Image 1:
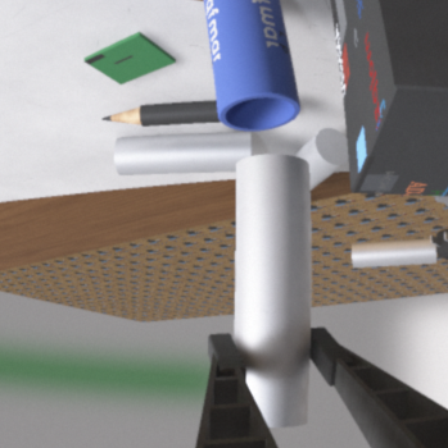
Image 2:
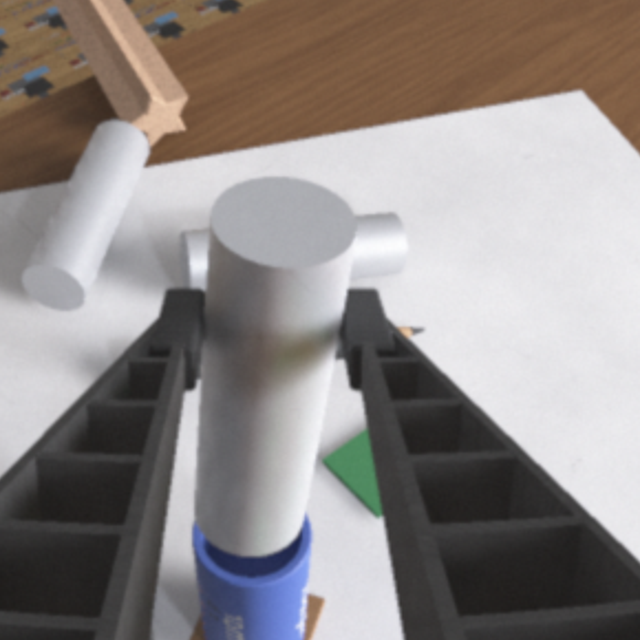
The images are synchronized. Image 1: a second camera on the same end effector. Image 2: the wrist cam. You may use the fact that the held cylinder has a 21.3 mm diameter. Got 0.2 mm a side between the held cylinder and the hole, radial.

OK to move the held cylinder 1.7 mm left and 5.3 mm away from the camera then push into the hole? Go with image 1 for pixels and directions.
No. Tilt the held cylinder's rear end 6° right and 4° toward the camera, pivoting on its tip. Then make that move, and guide it straight in.
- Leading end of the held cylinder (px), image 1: [272, 165]
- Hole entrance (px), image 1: [259, 114]
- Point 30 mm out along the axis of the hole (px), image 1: [271, 206]
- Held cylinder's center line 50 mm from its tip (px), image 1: [272, 341]
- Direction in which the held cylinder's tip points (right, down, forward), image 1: [0.04, -0.99, 0.11]
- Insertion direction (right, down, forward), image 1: [-0.04, -0.98, 0.20]
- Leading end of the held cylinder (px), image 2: [248, 510]
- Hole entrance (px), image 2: [251, 533]
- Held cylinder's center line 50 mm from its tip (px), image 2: [270, 330]
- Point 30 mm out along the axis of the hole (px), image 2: [250, 458]
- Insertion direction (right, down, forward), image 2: [0.00, 0.77, 0.63]
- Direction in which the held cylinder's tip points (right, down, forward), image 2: [-0.08, 0.82, 0.56]
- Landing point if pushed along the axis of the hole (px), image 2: [249, 556]
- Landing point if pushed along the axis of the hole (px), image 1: [264, 105]
